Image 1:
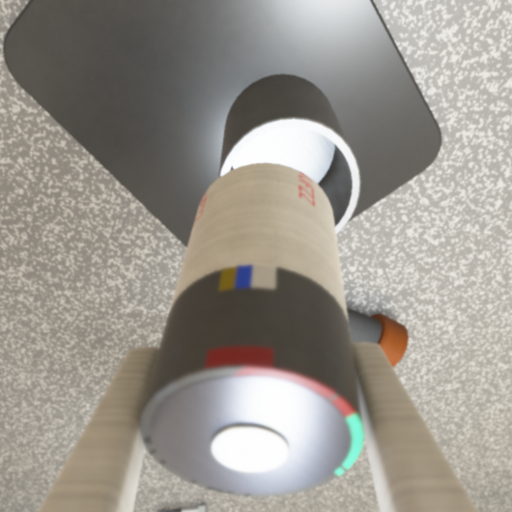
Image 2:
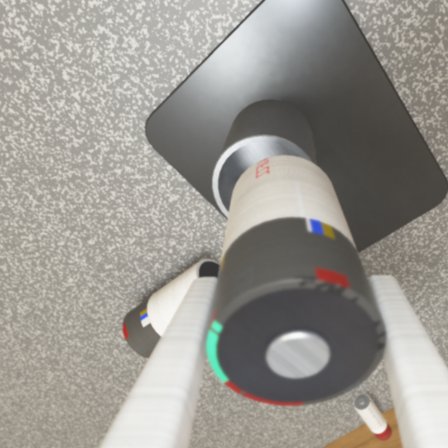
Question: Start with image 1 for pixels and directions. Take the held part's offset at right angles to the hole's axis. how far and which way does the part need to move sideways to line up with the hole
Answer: 6.9 mm right

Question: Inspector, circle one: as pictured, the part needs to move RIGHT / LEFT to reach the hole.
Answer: Right

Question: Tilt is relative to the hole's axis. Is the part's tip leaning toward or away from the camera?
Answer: It's leaning toward the camera.

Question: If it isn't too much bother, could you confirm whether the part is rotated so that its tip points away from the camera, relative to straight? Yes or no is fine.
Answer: No

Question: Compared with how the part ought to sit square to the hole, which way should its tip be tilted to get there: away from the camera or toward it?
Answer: Away from the camera

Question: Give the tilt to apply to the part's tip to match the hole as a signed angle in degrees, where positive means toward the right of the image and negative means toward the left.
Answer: -4°

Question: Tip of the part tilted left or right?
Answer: Right

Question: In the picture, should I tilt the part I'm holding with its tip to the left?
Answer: Yes

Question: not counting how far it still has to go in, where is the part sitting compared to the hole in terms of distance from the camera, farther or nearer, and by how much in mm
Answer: farther, 0.9 mm

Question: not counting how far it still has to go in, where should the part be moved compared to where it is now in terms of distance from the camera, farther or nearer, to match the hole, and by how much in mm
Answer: nearer, 0.9 mm
